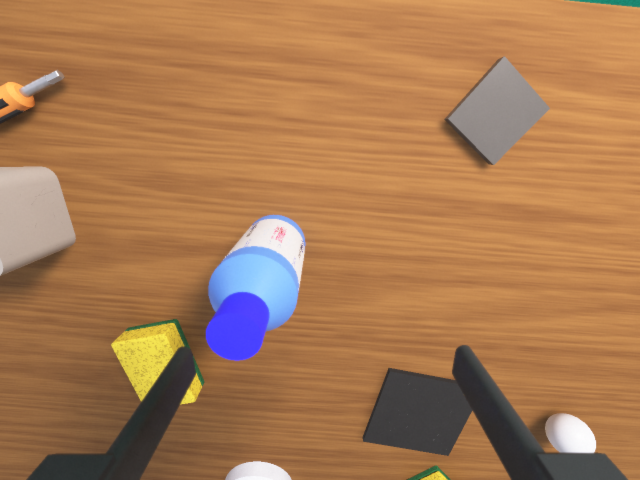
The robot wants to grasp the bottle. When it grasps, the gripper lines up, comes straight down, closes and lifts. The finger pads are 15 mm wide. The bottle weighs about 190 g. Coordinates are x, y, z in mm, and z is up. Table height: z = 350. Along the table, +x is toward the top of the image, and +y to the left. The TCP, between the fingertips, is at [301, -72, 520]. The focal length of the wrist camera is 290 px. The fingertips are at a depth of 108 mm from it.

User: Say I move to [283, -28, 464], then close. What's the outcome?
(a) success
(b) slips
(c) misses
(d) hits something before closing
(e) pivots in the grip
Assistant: a

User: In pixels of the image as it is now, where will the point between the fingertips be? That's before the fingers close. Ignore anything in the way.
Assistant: [246, 316]

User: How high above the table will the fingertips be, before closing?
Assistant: 114 mm

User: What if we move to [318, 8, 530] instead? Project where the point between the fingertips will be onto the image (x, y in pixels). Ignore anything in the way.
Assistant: [76, 338]

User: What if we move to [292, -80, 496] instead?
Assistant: [340, 339]
